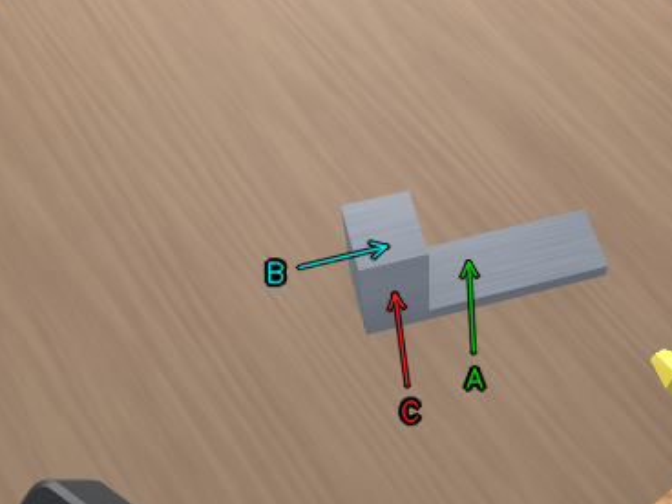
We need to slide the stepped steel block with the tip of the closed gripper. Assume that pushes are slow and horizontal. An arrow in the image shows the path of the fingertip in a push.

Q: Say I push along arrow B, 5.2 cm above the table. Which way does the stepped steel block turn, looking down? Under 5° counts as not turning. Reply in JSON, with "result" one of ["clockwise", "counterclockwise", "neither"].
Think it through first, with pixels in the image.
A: The push goes from (299, 267) to (386, 246).
In the image, it goes mostly right.
The center of mass is at (425, 264). Projected to the push's height, it's at (425, 237).
The push's line passes through the center of mass.
Pushing right, through the center of mass, slides it with almost no turn.
Answer: {"result": "neither"}
